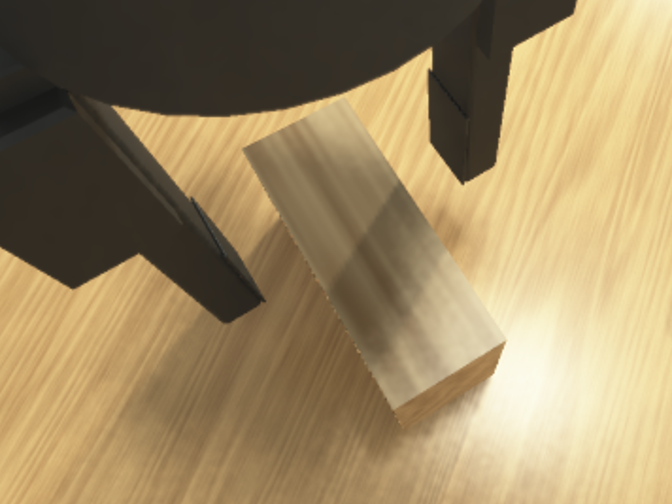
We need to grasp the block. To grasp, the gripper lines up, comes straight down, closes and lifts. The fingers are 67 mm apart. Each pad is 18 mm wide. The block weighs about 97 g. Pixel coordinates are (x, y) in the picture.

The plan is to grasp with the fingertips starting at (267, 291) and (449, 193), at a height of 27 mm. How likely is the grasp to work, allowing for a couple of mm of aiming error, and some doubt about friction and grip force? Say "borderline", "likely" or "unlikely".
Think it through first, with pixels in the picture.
Way in: clear.
The fingers overlap it by 23 mm from their tips.
Width at the pads: 35 mm
Once gripped, the pads press on it head-on.
Weight: about 97 g
Center of mass: (375, 268), 10 mm horizontally from the middle of where it's gripped
The pads can hold that.
Answer: likely
